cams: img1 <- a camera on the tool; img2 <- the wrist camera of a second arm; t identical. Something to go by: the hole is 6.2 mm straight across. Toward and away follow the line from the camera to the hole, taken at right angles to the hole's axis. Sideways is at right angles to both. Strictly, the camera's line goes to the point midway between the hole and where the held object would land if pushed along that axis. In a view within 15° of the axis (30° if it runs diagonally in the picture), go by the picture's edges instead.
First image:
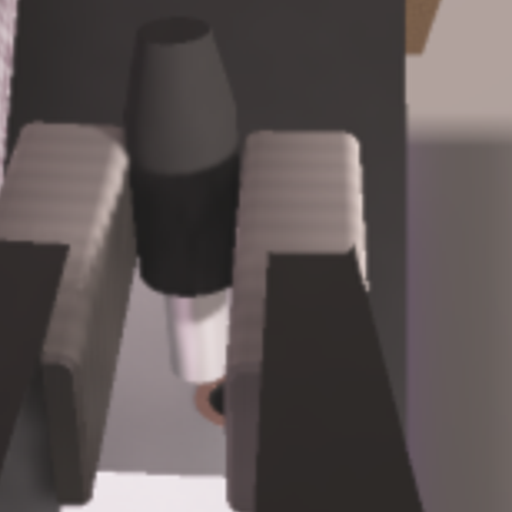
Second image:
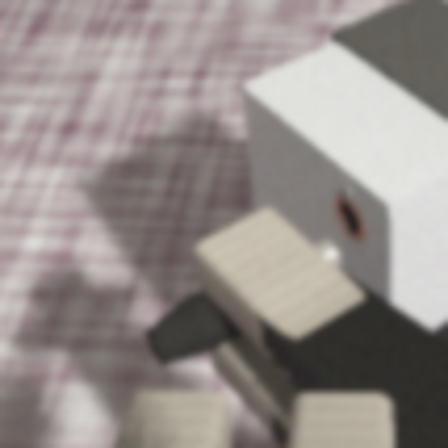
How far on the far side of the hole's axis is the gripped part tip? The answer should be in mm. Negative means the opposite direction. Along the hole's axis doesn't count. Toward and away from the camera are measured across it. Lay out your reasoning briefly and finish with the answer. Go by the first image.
The first image: tip at [202, 371], hole at [241, 398]
The second image: tip at [335, 251], hole at [349, 218]
Let g be the gap along the axis, d the offset away from the first image's camera, and s the offset to the right in the first image
s ≈ -3.6 mm
In the first image it looks 2.5 mm out along the axis: 0.76 g + 0.66 d + 0.01 s = 2.5
In the second image it looks 3.6 mm across the axis (down is positive): -0.71 d - 0.71 s = 3.6
Solving: g = 4.6 mm, d = -1.5 mm
Final answer: -1.5

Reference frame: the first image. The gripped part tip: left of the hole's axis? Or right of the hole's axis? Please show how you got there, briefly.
Tip at [202, 371], hole at [241, 398]
Gap along the axis ≈ 4.6 mm
Pushed straight in, it lands at [203, 409]
Its miss has a component of 39.0 px left
Scale that way ≈ 10.91 px/mm
Offset = 39.0 / 10.91 = 3.6 mm
Final answer: left

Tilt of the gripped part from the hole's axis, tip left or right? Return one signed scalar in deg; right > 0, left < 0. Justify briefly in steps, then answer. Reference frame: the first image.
Tip at [202, 371]
30 mm back along its center line: [176, 68]
If it were straight, that would be at [195, 80]
The difference has a component of 20.1 px left
At about 12.43 px/mm, that's 20.1 / 12.43 = 1.6 mm
Its tail end leans asin(1.6 / 30) = 3° that way, so its tip points right
Final answer: 3

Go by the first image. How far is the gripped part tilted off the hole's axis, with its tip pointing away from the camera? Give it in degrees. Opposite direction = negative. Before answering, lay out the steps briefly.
Tip at [202, 371]
30 mm back along its center line: [176, 68]
If it were straight, that would be at [195, 80]
The difference has a component of 13.9 px away from the camera
At about 5.79 px/mm, that's 13.9 / 5.79 = 2.4 mm
Its tail end leans asin(2.4 / 30) = 5° that way, so its tip points towards the camera
Final answer: -5

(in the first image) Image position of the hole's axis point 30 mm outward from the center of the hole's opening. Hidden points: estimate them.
[240, 121]

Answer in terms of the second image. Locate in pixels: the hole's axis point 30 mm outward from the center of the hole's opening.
[195, 303]

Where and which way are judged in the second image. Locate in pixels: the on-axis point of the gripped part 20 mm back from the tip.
[229, 308]

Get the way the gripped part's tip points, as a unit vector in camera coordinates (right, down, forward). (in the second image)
[0.82, -0.39, 0.41]

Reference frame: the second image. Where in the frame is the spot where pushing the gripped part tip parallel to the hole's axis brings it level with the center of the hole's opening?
[356, 238]
